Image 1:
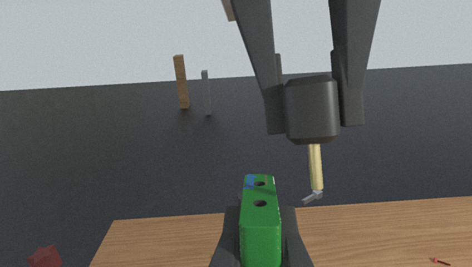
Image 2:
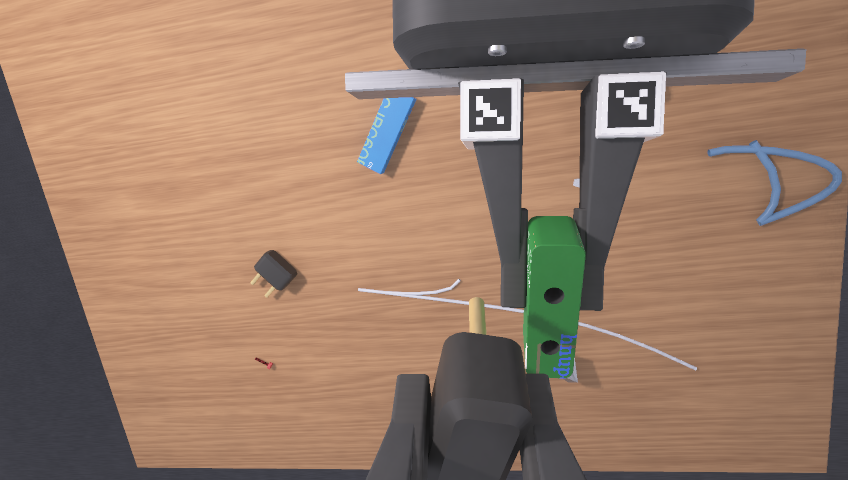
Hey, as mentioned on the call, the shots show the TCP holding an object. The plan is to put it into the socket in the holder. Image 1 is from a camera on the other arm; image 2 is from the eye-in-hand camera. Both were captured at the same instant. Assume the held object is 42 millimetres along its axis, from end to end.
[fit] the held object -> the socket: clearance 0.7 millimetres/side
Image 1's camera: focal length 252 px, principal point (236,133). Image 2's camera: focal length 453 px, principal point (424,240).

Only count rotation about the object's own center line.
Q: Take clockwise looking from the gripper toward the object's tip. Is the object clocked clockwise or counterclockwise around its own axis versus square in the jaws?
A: clockwise

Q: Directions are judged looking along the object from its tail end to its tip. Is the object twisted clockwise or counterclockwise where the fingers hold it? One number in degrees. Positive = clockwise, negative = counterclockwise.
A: 12
